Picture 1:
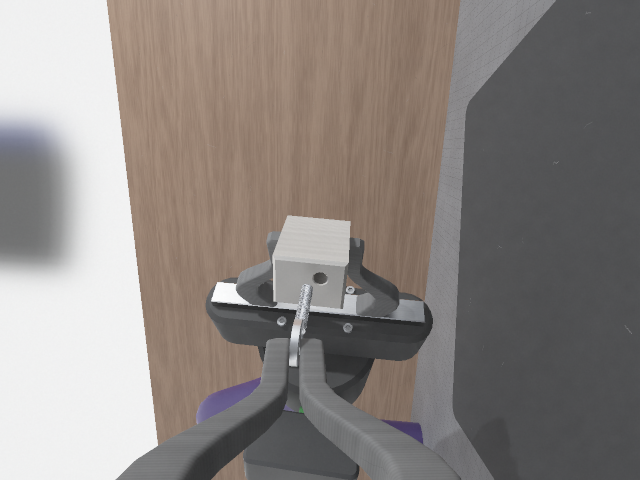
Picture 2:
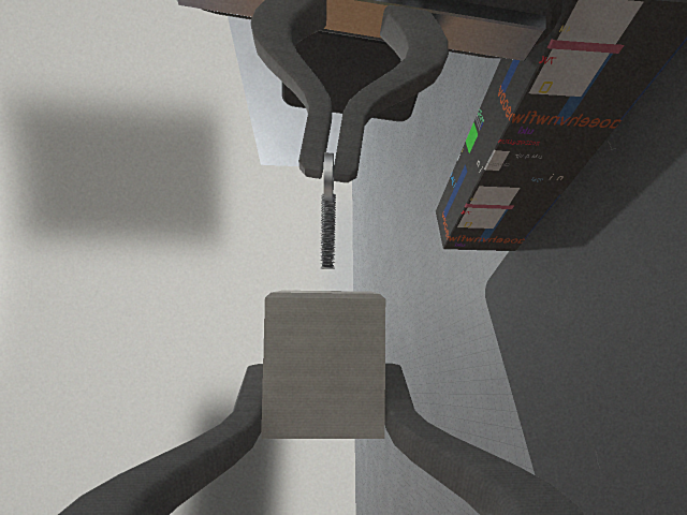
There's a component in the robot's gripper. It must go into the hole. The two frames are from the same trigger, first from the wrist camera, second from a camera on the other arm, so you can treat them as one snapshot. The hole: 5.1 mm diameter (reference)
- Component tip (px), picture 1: (307, 288)
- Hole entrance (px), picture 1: (320, 278)
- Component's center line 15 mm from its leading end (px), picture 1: (301, 320)
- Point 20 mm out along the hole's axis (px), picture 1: (314, 320)
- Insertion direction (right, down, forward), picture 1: [0.09, -0.52, 0.85]
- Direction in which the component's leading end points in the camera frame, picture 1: [0.09, -0.52, 0.85]
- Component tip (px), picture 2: (327, 269)
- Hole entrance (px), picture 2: (342, 291)
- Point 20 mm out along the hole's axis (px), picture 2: (343, 213)
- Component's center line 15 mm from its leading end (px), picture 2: (328, 210)
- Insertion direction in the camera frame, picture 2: [-0.01, 1.00, -0.06]
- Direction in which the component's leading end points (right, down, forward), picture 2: [-0.01, 1.00, -0.06]
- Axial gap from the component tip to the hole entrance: 5.7 mm
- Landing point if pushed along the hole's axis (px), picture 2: (327, 291)
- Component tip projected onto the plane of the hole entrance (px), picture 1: (309, 277)
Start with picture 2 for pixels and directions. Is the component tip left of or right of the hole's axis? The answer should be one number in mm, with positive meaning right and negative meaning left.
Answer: -3.8
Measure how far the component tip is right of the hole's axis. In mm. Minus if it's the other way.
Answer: -3.8
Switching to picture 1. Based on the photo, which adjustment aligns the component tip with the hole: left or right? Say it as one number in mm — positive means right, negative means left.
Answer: 3.8
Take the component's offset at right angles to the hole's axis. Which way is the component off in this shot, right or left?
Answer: It's off to the left.
